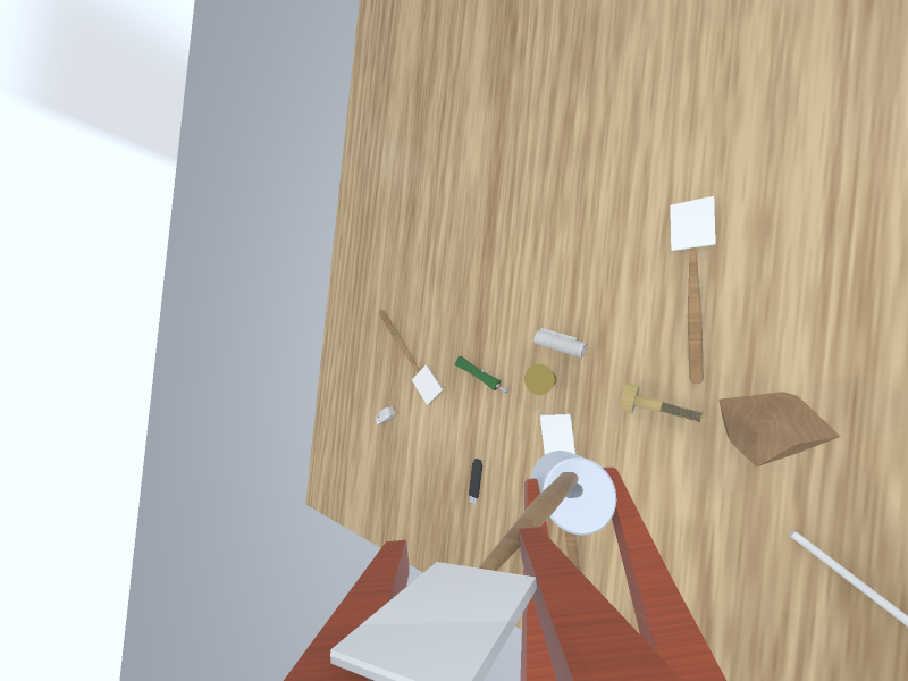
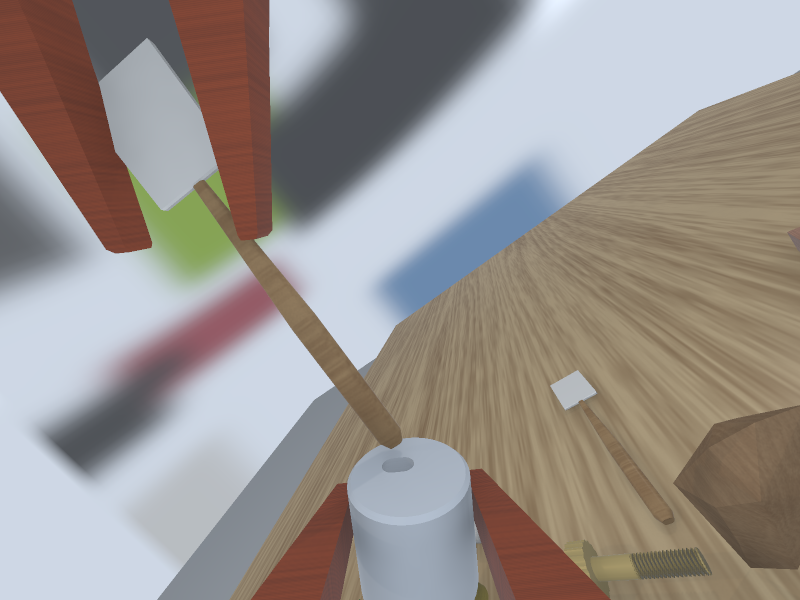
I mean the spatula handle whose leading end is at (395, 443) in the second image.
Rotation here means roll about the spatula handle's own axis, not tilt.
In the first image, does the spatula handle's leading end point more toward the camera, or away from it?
Away
